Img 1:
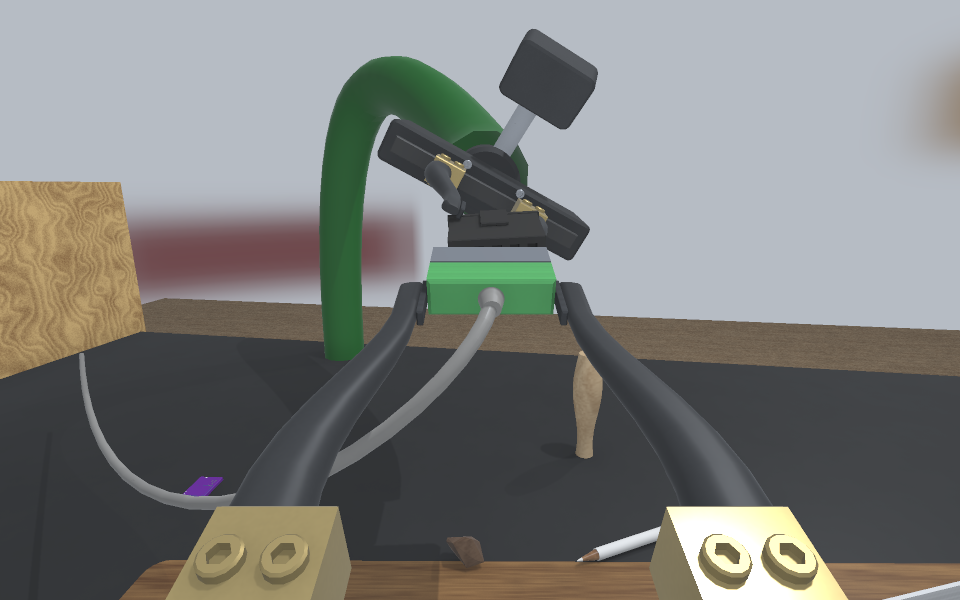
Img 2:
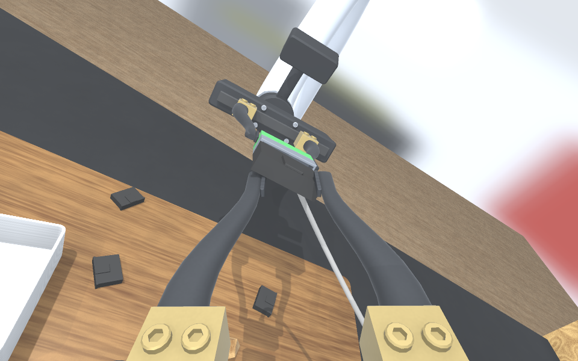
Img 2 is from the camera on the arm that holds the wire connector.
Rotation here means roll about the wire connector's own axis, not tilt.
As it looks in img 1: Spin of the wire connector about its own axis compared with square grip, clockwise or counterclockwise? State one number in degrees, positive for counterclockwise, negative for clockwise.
31
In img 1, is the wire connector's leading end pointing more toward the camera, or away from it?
Toward
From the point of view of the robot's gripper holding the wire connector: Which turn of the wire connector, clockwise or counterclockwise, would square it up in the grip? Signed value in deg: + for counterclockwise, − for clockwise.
31
